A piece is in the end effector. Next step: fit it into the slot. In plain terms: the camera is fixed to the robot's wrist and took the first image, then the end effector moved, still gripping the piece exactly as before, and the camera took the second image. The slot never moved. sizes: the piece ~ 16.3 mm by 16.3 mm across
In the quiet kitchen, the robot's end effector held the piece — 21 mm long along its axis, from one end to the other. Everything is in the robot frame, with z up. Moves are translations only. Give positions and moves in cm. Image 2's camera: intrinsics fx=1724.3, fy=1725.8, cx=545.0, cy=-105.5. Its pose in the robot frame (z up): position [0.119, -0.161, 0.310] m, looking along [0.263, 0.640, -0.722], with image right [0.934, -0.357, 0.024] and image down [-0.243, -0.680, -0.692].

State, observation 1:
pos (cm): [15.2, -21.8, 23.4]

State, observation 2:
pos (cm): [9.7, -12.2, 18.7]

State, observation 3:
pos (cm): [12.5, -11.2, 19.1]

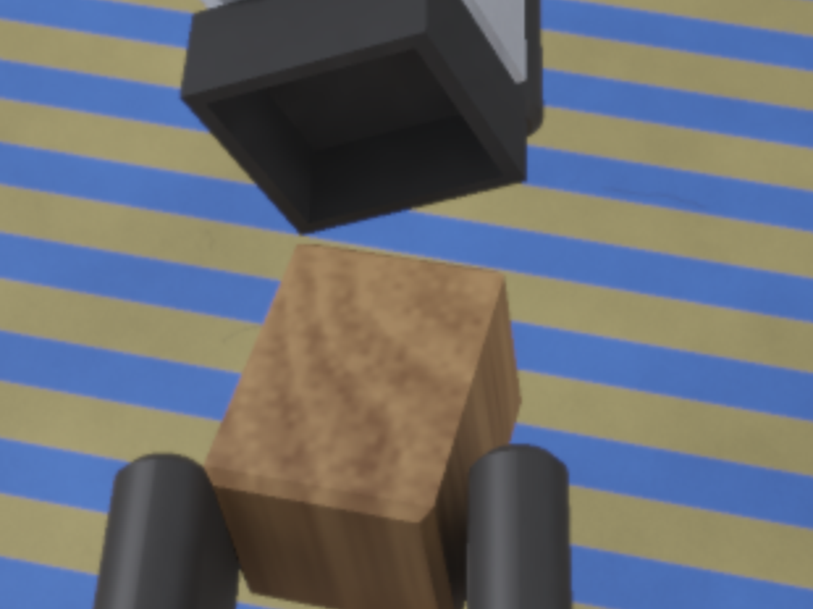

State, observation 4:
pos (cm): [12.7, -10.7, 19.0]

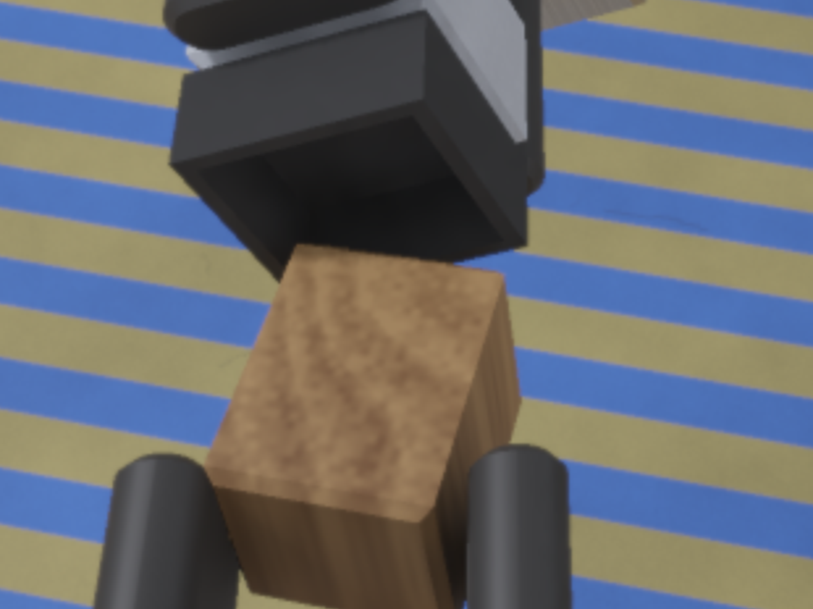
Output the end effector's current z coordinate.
19.0 cm
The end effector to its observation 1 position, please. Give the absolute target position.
[15.2, -21.8, 23.4]
